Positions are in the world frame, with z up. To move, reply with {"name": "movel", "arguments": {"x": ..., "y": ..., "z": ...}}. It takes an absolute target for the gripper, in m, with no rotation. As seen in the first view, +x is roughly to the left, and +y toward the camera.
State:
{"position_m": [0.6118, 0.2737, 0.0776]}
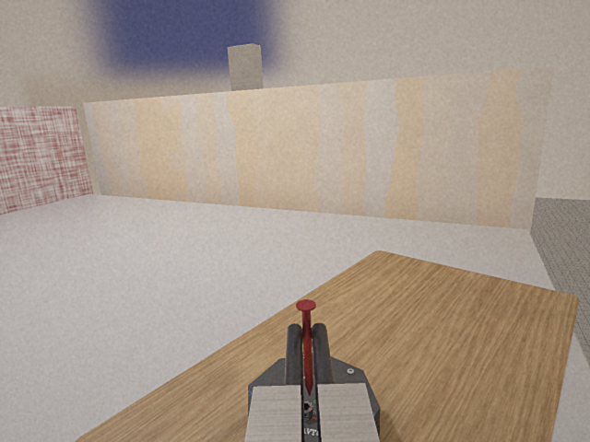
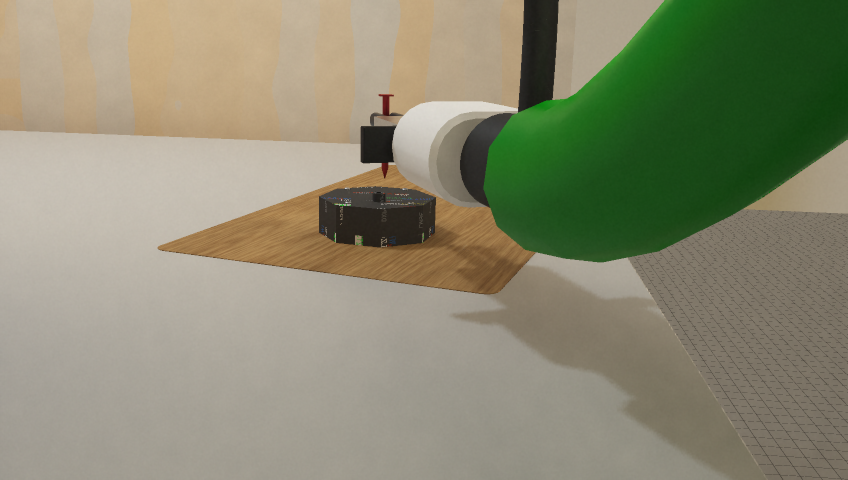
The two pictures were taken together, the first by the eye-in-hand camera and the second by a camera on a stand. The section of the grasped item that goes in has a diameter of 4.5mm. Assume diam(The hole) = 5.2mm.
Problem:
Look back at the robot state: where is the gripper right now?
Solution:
[0.6118, 0.2737, 0.0776]
